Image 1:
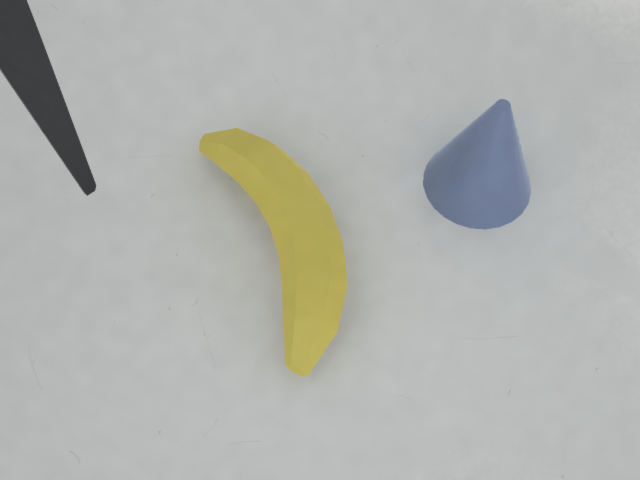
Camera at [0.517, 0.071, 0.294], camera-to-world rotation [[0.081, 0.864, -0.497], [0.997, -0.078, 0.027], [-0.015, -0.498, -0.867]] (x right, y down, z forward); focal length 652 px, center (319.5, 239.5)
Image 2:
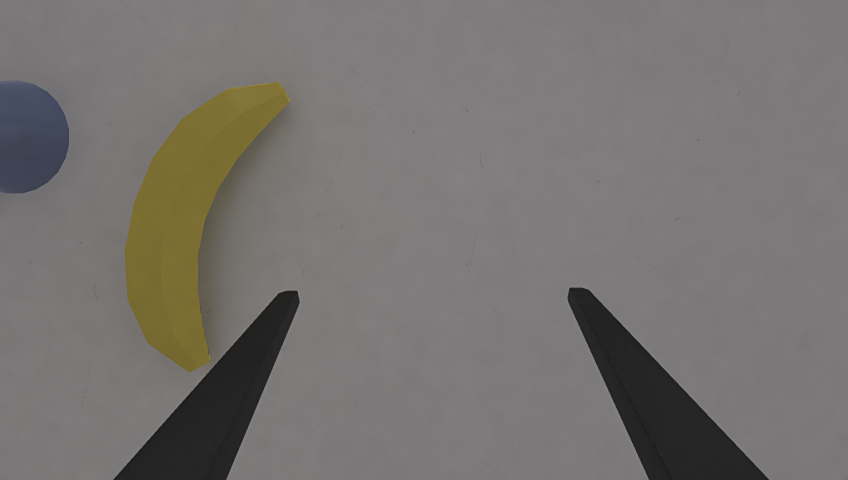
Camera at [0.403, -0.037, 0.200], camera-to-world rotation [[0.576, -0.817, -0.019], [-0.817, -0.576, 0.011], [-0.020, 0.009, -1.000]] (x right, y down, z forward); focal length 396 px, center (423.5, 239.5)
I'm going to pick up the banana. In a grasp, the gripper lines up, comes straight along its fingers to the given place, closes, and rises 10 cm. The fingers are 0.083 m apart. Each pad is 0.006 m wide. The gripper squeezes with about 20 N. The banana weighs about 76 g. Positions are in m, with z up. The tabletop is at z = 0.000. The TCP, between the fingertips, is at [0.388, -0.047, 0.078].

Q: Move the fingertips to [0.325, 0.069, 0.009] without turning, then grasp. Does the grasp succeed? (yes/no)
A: yes

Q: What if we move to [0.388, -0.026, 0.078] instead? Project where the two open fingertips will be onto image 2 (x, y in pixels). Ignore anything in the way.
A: [243, 256] and [511, 253]

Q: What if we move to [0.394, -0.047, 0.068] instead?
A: [318, 277] and [567, 274]

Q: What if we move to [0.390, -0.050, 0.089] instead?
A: [298, 302] and [594, 299]

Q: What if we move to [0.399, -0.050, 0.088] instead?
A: [317, 275] and [609, 272]

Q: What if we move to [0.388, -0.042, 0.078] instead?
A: [285, 287] and [554, 283]

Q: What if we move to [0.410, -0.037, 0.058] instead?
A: [328, 222] and [561, 218]

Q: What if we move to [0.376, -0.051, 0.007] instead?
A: [339, 299] and [509, 297]
